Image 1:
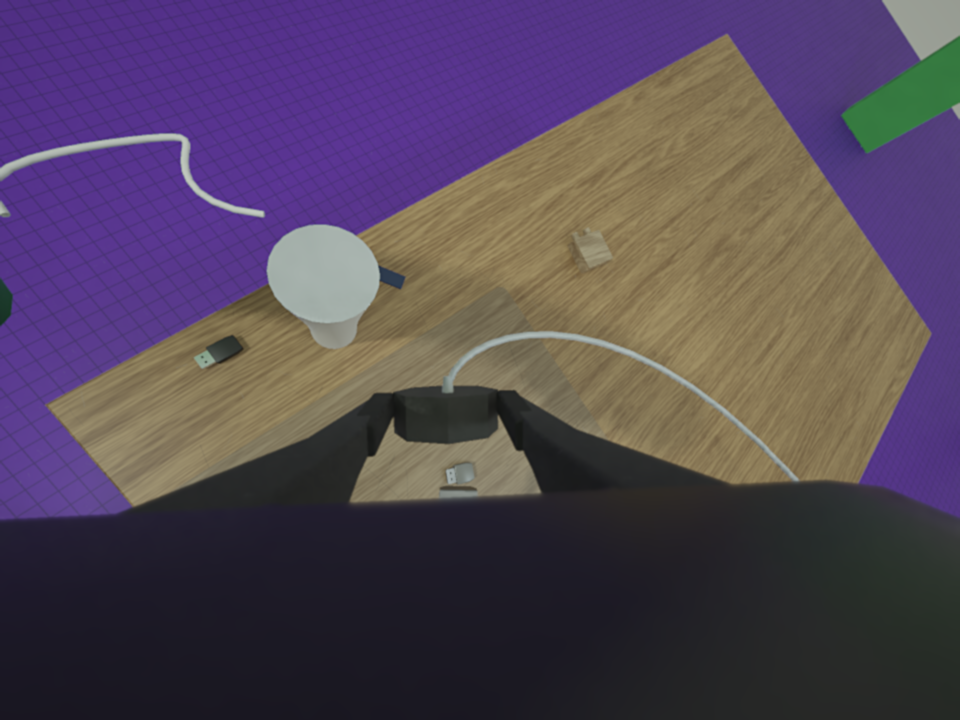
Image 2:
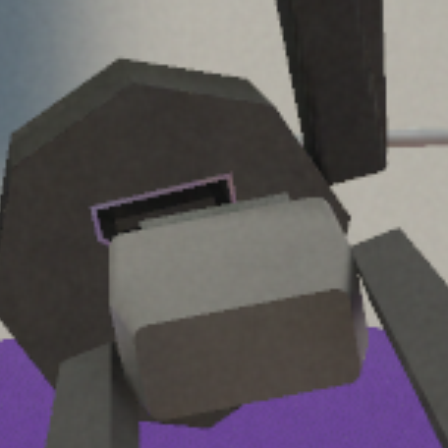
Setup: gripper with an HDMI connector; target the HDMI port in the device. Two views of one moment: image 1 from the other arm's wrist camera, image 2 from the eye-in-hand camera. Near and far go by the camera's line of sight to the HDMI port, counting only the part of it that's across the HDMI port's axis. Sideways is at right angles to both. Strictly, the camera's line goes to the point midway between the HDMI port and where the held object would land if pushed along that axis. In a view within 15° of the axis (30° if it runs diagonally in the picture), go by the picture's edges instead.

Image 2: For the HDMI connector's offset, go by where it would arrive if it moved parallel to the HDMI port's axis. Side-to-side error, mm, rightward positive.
4.1 mm

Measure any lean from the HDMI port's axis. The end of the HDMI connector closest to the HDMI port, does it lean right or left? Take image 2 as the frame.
It leans right.

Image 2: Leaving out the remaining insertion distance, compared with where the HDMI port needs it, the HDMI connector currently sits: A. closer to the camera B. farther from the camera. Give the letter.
A
